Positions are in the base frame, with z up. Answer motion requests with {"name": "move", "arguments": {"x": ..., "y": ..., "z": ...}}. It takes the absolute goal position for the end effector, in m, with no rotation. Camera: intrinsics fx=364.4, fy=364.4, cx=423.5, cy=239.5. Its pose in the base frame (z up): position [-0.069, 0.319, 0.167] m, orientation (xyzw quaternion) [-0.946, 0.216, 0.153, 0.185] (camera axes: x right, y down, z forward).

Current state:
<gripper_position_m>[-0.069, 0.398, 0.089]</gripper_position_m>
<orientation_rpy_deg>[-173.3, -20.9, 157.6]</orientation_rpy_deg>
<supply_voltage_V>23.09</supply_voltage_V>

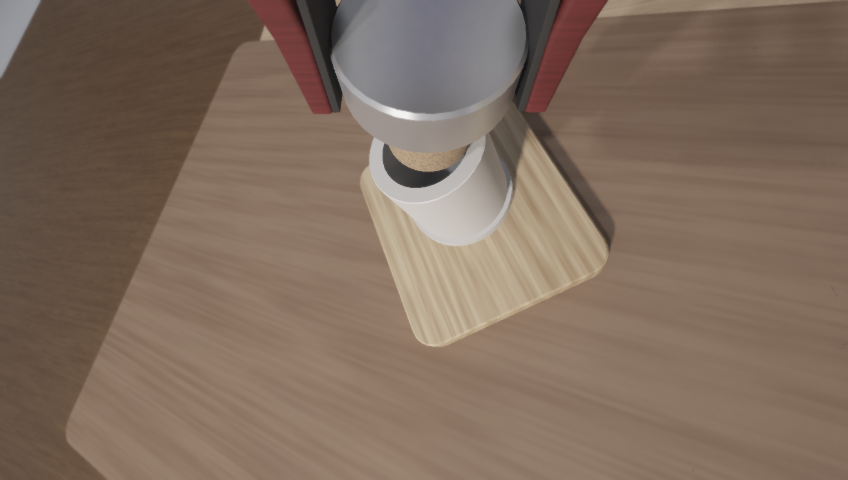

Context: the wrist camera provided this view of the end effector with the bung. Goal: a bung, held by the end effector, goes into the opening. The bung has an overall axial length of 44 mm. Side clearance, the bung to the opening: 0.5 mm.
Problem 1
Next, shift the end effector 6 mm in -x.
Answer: {"name": "move", "arguments": {"x": -0.075, "y": 0.398, "z": 0.089}}
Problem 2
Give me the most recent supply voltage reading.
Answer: 23.09 V
